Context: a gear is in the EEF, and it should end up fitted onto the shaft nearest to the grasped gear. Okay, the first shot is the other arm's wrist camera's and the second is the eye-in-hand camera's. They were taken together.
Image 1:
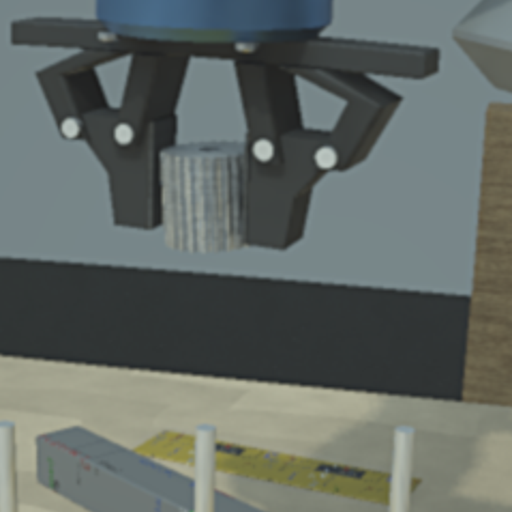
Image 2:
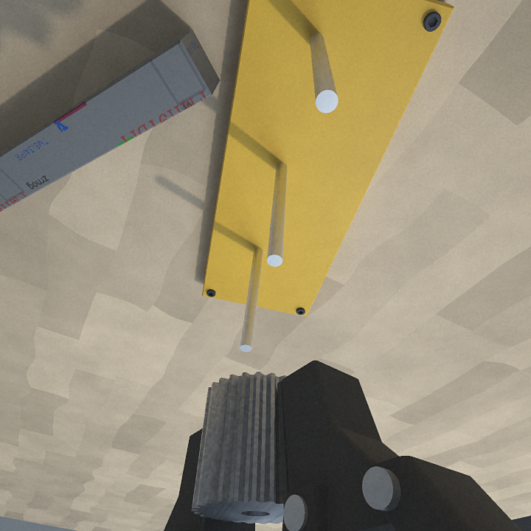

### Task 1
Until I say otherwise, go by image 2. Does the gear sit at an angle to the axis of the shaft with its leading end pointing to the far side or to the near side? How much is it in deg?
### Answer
5° to the near side

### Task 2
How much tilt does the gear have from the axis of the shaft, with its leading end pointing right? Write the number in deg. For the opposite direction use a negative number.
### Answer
-3

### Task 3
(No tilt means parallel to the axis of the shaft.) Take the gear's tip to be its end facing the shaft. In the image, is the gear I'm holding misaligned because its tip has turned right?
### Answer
No

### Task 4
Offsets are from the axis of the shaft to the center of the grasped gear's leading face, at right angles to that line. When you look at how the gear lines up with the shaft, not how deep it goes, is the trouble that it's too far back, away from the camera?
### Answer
No
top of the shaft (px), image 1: [205, 427]
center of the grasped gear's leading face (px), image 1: [213, 240]
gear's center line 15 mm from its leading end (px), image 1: [211, 180]
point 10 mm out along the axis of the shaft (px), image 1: [206, 390]
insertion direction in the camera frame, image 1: [-0.05, 0.96, 0.28]
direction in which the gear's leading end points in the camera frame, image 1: [0.01, 0.94, 0.34]
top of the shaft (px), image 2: [274, 260]
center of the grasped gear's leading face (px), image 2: [259, 395]
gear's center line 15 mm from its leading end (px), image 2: [256, 468]
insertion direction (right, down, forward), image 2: [0.07, -0.67, 0.74]
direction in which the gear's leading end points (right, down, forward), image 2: [0.02, -0.73, 0.68]
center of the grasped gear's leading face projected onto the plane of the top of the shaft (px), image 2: [271, 258]
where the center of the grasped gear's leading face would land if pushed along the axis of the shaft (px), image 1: [208, 425]

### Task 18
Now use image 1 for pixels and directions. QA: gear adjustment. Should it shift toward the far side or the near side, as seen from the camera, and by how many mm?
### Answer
Near side, 1 mm

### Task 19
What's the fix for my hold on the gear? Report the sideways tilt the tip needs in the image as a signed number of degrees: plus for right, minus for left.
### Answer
-4°

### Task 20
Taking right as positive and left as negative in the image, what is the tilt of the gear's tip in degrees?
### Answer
4°
